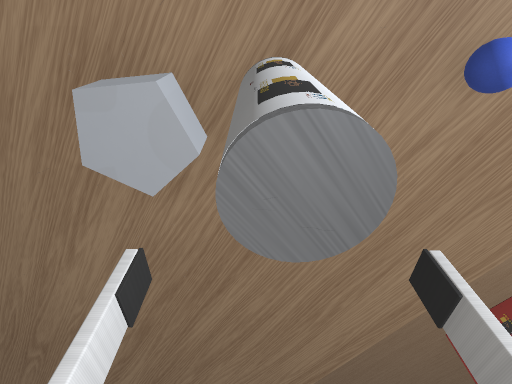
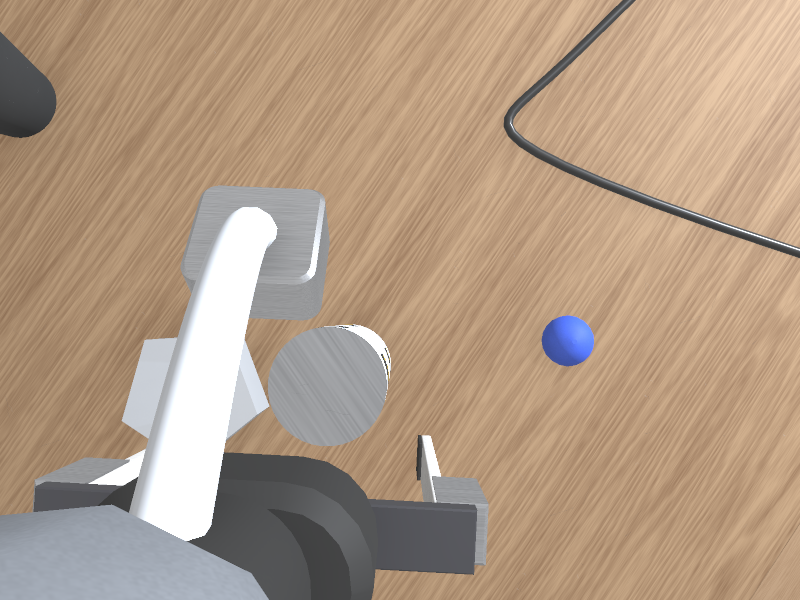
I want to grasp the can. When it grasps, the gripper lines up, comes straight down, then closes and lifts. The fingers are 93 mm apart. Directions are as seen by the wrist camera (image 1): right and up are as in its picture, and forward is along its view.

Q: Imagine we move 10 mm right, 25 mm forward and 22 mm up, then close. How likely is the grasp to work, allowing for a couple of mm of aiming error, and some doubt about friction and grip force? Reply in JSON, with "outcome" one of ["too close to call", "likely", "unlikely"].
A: {"outcome": "too close to call"}

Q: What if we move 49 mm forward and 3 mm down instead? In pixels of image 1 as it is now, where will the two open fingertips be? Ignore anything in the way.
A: [185, 243] and [359, 244]

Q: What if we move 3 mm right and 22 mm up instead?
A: [155, 201] and [422, 202]
